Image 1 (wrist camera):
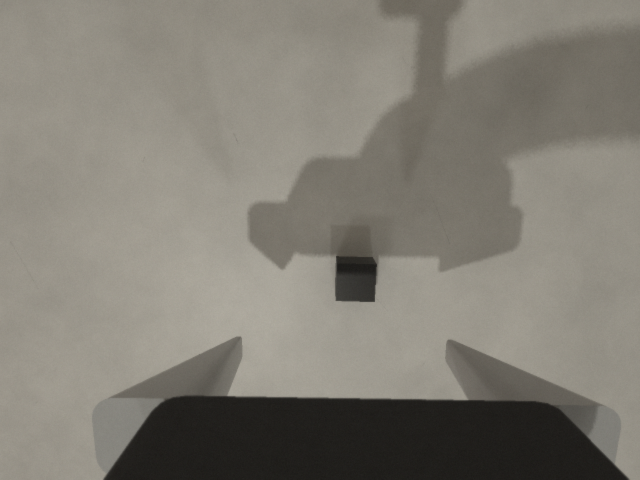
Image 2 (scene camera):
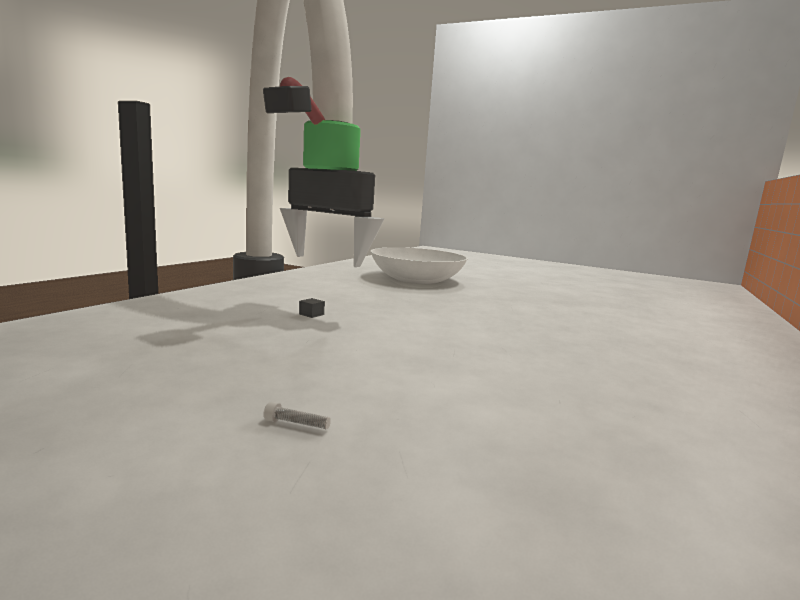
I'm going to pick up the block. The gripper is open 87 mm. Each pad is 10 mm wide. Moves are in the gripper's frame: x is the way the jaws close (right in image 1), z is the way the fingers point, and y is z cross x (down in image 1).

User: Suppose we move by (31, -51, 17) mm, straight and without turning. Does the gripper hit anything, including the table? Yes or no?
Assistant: No
